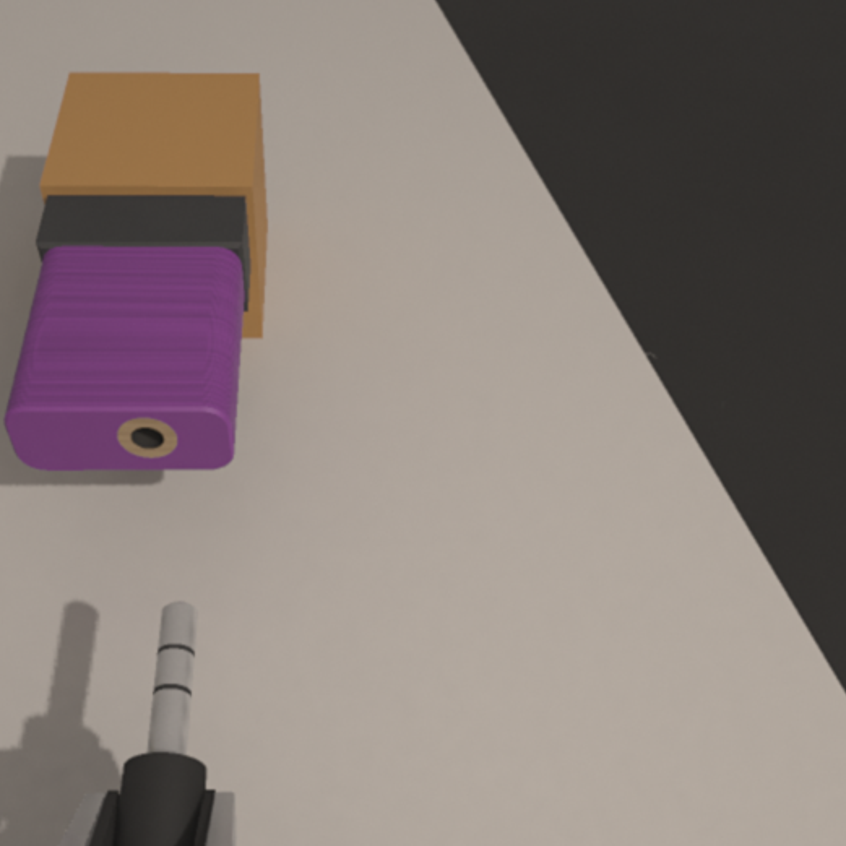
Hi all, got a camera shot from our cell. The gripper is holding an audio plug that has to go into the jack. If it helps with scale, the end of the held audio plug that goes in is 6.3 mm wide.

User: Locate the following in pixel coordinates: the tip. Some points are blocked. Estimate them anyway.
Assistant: [180, 607]
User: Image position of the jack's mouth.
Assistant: [147, 438]
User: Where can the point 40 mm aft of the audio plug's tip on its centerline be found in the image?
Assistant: [159, 830]
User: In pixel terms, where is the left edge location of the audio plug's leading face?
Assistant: [167, 606]
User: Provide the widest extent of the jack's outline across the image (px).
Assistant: 34 px
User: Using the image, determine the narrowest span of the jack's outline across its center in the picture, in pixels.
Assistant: 22 px
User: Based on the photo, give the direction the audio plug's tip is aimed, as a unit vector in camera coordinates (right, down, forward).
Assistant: [-0.01, -0.81, 0.58]
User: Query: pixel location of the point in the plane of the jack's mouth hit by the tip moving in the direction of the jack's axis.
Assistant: [197, 424]
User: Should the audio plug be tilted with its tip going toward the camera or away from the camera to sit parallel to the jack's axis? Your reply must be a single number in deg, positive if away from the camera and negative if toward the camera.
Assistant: 0
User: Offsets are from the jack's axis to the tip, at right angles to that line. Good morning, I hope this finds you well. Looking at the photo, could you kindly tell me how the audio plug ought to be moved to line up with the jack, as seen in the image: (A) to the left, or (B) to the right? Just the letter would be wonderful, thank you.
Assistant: A
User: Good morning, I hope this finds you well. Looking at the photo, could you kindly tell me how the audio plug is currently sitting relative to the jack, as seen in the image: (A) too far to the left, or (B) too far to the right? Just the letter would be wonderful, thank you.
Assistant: B
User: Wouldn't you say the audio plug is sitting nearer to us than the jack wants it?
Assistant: Yes
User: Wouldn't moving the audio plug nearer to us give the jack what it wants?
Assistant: No
